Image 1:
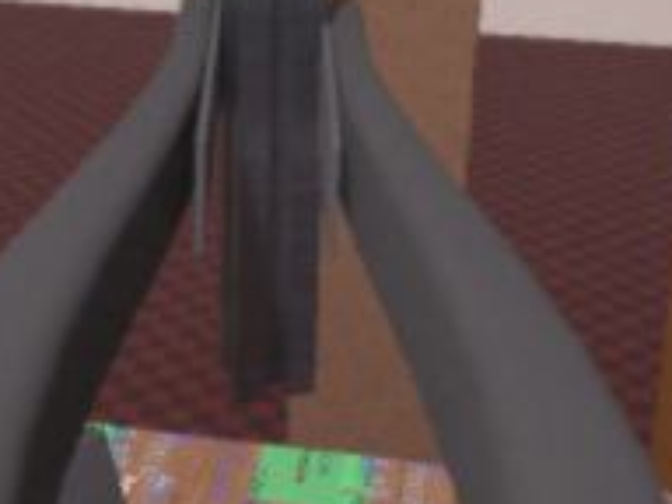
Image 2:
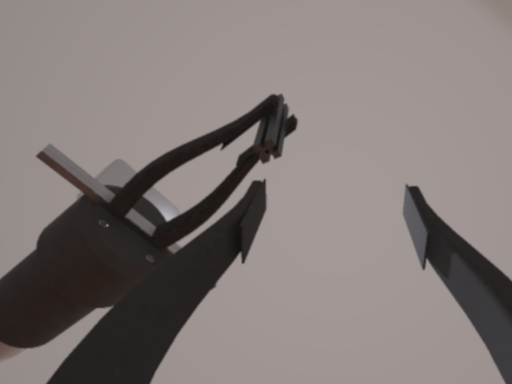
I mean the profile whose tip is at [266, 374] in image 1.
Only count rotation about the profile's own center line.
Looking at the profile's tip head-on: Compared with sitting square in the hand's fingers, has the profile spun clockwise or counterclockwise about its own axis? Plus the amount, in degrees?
Clockwise, 14.6 degrees
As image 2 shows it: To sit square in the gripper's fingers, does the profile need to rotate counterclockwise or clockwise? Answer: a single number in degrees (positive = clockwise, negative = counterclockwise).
-14.6
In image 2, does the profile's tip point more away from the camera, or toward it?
Toward
